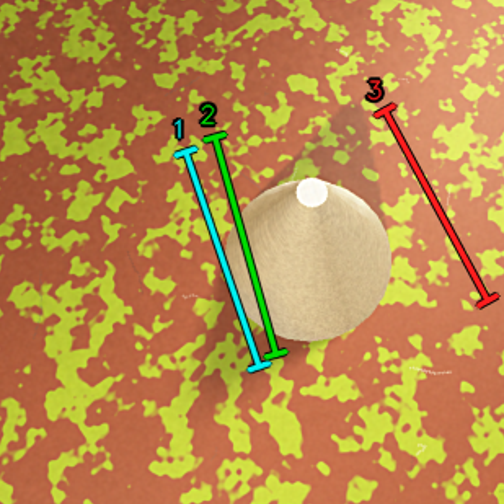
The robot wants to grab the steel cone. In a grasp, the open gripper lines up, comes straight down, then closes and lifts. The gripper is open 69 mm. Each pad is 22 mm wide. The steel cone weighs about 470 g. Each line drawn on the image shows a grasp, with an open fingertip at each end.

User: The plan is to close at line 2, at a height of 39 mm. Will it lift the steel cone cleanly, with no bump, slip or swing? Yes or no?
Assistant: No
